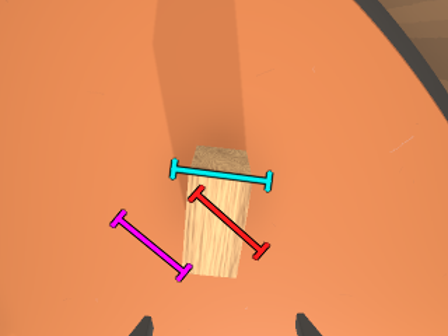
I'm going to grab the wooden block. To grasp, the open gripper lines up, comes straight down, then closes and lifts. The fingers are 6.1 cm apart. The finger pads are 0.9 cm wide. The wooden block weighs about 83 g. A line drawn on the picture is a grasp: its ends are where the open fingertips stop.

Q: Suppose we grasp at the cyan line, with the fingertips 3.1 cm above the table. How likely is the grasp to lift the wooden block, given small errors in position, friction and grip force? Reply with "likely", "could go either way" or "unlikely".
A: likely
